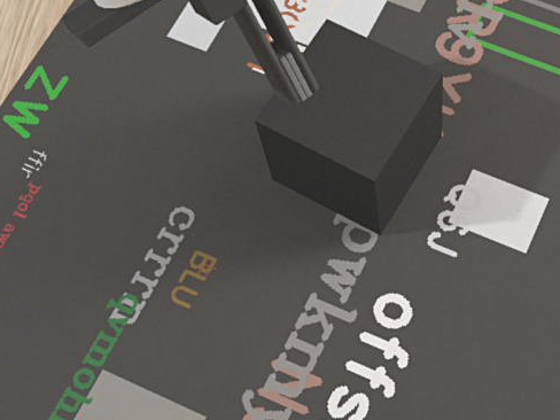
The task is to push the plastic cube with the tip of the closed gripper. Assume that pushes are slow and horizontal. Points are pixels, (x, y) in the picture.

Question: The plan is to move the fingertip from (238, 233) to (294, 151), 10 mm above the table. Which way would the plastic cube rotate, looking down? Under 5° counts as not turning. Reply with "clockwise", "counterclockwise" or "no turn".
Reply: clockwise
